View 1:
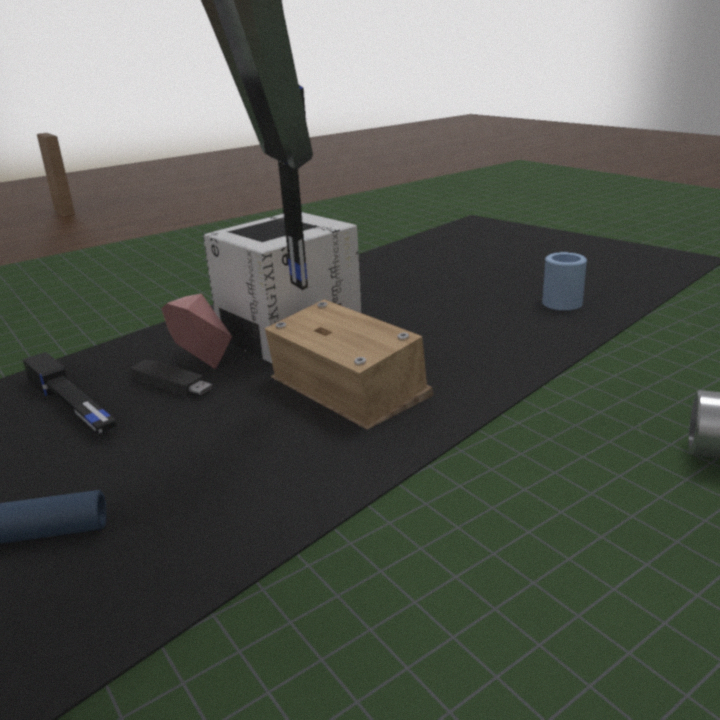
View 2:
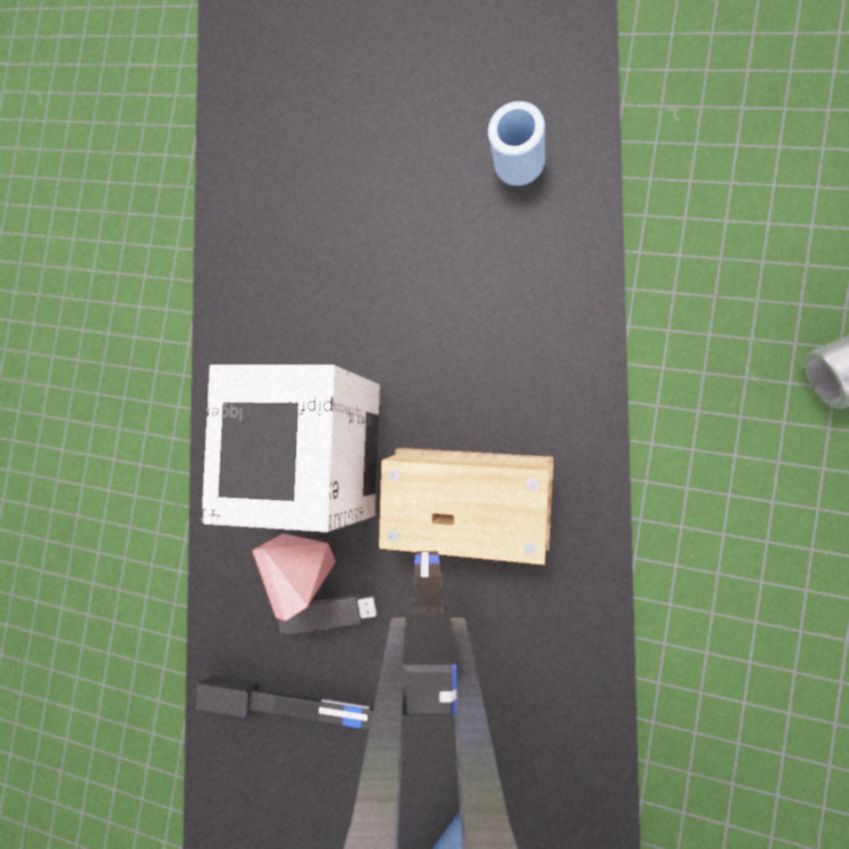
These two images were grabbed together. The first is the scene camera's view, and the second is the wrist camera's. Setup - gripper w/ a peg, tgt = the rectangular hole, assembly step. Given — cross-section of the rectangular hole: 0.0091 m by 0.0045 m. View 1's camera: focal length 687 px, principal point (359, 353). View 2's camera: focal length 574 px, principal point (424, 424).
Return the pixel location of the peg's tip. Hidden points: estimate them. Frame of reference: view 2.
(427, 554)
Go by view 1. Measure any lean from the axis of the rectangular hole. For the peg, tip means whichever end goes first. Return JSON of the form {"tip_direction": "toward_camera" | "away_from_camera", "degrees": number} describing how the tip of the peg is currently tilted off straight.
{"tip_direction": "away_from_camera", "degrees": 12}
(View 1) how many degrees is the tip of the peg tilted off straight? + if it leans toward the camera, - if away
-12°
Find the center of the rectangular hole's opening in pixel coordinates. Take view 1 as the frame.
(323, 331)
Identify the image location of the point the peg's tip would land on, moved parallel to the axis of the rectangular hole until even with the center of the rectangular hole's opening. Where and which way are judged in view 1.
(309, 337)
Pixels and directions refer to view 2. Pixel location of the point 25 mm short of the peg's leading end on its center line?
(427, 583)
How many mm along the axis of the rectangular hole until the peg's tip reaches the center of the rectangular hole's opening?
24.8 mm
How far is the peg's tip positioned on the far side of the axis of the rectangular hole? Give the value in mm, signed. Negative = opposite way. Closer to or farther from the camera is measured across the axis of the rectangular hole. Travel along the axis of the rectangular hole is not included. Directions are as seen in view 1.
-3.6
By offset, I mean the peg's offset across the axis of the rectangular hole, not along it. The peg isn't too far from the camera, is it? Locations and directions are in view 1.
No, it isn't.
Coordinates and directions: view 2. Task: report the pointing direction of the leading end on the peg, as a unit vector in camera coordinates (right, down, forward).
[0.00, -0.12, 0.99]
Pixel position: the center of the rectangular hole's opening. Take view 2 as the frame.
(442, 519)
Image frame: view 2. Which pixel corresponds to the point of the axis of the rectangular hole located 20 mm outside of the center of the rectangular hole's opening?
(432, 531)
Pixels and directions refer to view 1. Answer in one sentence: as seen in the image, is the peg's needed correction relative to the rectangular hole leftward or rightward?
Its needed correction is rightward.
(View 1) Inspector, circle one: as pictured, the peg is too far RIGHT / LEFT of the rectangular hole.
Left
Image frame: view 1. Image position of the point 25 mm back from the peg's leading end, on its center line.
(294, 233)
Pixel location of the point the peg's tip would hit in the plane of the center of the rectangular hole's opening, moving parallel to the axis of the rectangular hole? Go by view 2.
(440, 537)
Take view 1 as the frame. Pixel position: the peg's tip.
(299, 285)
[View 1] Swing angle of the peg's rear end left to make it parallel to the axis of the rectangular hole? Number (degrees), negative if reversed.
4
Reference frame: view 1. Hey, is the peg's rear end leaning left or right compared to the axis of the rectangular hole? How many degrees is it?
Right, 4 deg
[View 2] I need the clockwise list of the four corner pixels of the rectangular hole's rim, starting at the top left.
(431, 512), (454, 514), (454, 525), (431, 523)
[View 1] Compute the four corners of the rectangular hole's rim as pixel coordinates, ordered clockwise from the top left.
(312, 330), (320, 326), (333, 332), (325, 336)
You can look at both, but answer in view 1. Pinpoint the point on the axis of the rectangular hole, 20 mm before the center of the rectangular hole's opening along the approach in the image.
(315, 290)
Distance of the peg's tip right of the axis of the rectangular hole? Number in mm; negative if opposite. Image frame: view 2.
-0.8
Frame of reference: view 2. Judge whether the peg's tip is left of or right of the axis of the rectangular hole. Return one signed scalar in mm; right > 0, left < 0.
-0.8
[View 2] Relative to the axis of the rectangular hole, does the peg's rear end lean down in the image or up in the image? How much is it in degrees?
Down, 4 deg
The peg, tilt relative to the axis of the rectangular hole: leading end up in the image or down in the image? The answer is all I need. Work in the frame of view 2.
Up
